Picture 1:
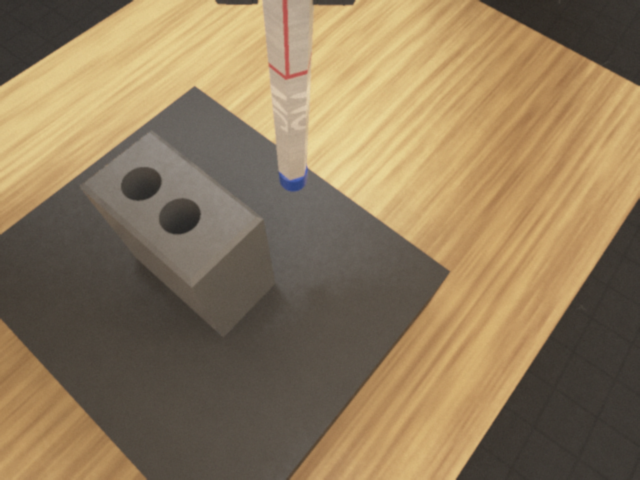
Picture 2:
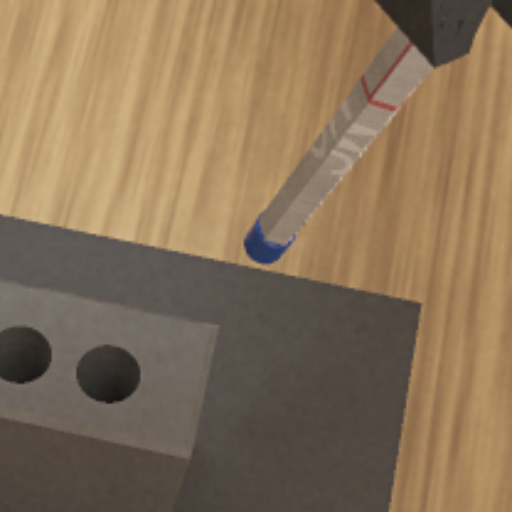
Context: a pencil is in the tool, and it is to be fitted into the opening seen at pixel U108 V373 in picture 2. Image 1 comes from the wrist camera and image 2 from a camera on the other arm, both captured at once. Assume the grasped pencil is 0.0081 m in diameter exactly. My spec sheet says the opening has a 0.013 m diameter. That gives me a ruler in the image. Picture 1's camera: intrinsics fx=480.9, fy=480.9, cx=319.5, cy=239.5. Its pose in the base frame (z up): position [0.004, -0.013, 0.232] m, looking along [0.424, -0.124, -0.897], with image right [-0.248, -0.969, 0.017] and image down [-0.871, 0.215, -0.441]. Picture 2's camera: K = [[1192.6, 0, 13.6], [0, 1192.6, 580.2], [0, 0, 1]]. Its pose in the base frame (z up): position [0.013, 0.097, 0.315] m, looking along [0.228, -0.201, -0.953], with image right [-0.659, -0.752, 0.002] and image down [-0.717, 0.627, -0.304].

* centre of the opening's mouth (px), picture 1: [179, 216]
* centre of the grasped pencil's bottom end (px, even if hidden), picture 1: [293, 179]
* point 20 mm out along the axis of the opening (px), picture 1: [162, 180]
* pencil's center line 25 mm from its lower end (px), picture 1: [292, 141]
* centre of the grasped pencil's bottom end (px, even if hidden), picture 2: [262, 246]
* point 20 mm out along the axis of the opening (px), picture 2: [116, 322]
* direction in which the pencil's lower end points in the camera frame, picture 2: [-0.12, 0.14, 0.98]
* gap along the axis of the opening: 1.32 cm
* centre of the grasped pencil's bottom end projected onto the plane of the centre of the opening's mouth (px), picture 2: [249, 283]
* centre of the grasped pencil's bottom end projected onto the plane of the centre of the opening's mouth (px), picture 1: [294, 202]
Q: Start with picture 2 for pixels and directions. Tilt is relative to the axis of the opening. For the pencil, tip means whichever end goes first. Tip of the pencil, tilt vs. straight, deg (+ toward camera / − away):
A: -7°
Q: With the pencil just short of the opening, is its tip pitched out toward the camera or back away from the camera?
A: Back away from the camera
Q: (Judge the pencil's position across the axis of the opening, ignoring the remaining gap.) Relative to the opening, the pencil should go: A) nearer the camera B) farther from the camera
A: A
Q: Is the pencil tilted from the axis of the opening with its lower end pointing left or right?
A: left
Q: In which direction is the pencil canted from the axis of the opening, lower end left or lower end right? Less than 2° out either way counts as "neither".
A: left
